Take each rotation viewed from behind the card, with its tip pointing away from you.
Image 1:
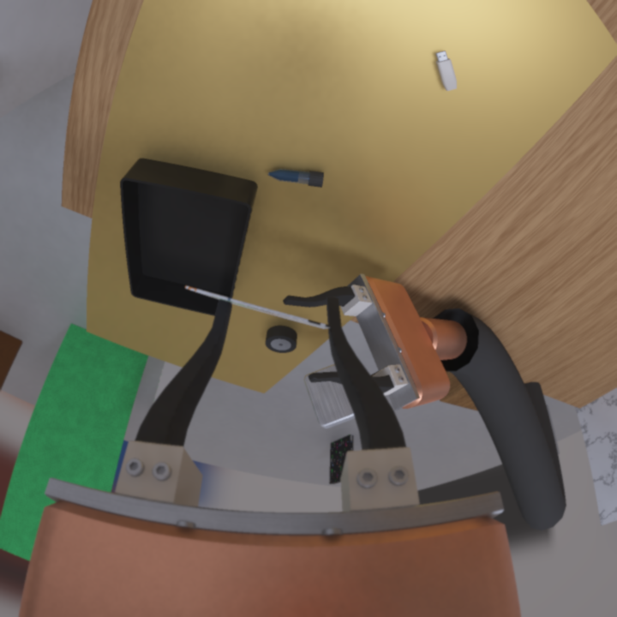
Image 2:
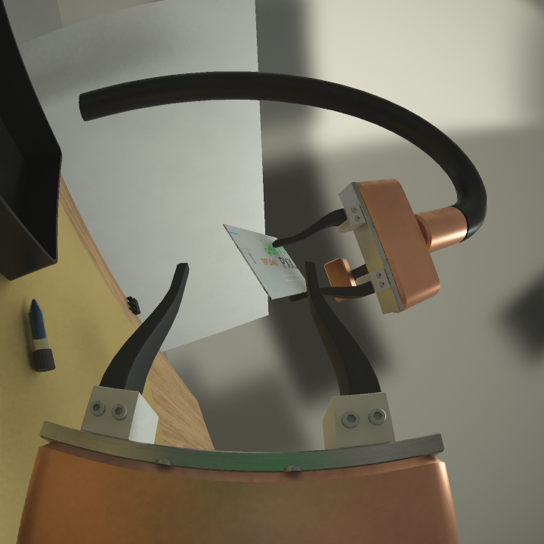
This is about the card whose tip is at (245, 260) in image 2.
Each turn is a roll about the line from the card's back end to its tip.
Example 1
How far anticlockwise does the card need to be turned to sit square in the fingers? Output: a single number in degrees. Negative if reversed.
16
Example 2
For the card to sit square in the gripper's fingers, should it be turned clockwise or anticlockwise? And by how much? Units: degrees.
16° anticlockwise
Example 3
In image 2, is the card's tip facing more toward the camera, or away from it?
toward
